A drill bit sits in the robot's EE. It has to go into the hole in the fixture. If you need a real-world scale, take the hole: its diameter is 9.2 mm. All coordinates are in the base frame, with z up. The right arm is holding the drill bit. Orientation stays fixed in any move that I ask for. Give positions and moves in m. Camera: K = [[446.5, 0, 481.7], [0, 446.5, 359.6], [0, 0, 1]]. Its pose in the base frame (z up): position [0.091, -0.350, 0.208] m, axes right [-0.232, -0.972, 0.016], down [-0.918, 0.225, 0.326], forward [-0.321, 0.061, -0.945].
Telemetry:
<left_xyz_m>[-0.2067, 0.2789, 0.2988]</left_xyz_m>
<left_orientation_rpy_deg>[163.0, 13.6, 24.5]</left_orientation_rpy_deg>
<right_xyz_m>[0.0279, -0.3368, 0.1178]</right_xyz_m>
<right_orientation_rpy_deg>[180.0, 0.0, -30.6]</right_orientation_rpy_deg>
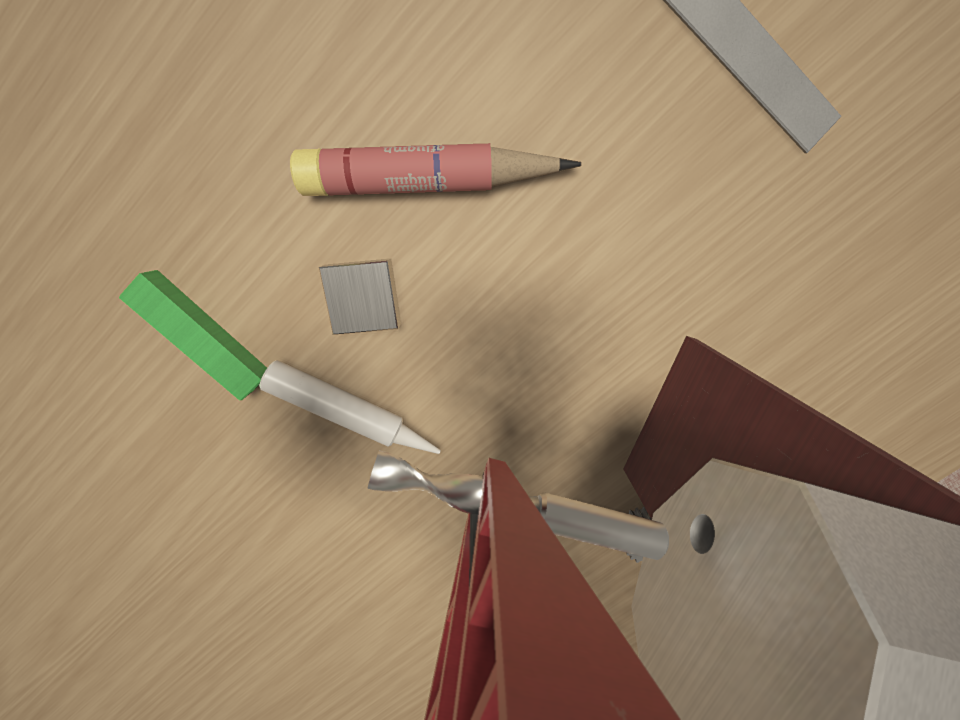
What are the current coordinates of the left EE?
[-0.2067, 0.2789, 0.2988]
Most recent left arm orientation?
[163.0, 13.6, 24.5]
